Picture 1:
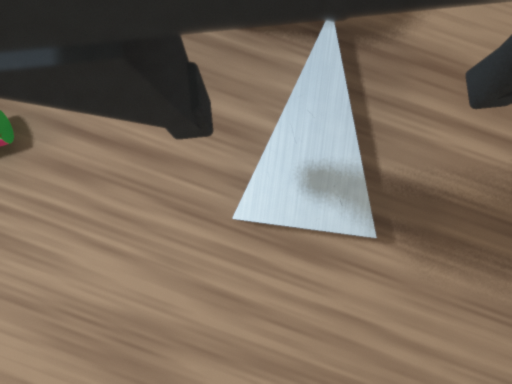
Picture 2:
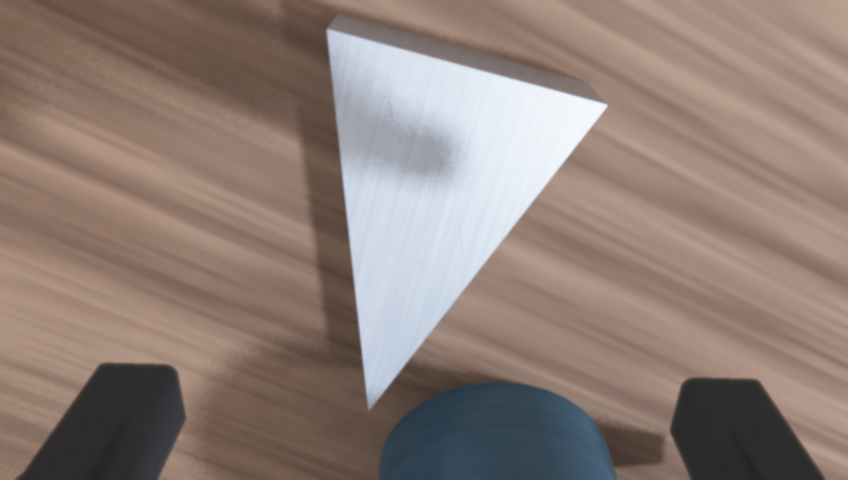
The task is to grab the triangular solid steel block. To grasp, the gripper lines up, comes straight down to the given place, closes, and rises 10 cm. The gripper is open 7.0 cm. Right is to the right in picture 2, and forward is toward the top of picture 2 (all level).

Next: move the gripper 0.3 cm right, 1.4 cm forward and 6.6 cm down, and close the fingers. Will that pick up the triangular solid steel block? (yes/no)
yes
